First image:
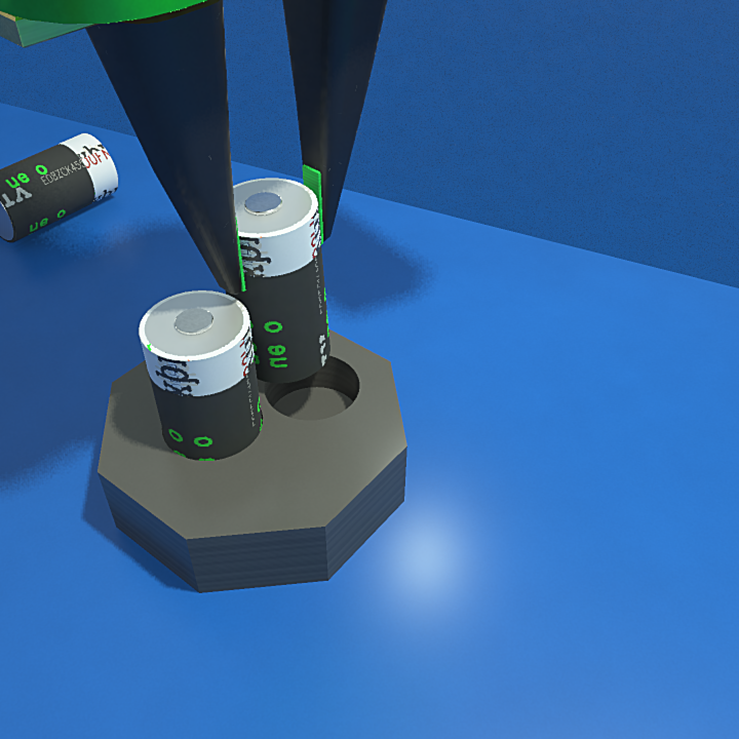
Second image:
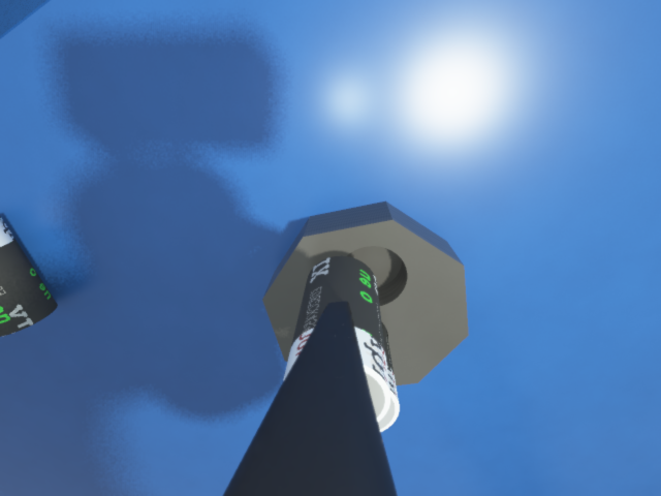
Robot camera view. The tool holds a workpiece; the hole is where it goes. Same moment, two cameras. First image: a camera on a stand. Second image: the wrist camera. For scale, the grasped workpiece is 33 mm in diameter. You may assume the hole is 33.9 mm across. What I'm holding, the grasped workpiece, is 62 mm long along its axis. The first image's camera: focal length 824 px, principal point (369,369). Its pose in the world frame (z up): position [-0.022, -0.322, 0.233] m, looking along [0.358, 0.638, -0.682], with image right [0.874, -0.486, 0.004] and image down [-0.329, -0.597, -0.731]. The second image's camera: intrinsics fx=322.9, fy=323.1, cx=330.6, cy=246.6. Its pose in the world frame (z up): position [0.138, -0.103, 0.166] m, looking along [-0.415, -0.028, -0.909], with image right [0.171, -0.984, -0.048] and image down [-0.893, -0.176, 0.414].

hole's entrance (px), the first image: (312,385)
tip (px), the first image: (284,351)
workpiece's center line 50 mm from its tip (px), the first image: (268,235)
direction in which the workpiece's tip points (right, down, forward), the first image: [0.03, 0.72, 0.69]
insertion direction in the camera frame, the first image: [0.00, 0.73, 0.68]
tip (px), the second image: (341,286)
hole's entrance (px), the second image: (371,277)
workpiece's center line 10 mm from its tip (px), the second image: (340,299)
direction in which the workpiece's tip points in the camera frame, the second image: [0.06, -0.45, 0.89]
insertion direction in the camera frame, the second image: [0.05, -0.41, 0.91]
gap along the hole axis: 6.7 mm
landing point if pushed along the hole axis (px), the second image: (341,279)
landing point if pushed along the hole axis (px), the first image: (285,365)
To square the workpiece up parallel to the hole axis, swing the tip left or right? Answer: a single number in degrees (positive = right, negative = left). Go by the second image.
-1
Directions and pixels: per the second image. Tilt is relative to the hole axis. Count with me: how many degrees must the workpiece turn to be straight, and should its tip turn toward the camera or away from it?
2 degrees, away from the camera.
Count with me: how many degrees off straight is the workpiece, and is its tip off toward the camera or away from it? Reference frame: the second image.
2 degrees, toward the camera.
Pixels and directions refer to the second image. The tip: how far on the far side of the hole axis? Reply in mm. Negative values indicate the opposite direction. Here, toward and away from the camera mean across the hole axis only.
0.1
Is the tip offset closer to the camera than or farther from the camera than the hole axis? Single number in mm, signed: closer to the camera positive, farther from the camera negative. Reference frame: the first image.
-11.7
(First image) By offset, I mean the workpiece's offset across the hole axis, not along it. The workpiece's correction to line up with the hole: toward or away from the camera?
Toward
